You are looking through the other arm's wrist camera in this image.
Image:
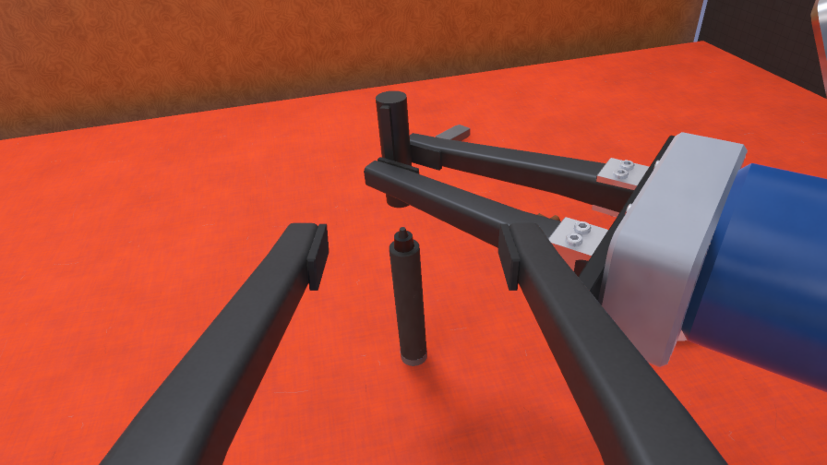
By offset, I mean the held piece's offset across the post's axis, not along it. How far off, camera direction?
3.7 mm too close to the camera.

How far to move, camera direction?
3.7 mm away from the camera.

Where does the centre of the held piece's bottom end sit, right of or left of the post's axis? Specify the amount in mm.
0.2 mm right

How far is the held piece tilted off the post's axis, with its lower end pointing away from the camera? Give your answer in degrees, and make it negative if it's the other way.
0

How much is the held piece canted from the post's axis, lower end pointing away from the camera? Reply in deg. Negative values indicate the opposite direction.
0

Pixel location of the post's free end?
[402, 228]

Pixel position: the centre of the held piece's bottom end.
[400, 200]

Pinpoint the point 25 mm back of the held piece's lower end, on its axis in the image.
[396, 157]

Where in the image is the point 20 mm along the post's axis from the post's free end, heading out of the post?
[399, 197]

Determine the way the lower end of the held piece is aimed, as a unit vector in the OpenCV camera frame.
[0.06, 0.80, 0.60]

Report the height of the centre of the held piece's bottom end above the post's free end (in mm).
20.7

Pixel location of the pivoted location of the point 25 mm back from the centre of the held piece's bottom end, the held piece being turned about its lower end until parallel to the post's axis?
[396, 157]

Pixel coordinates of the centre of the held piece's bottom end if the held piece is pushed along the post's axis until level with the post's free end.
[403, 232]

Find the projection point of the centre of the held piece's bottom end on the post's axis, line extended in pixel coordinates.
[399, 196]
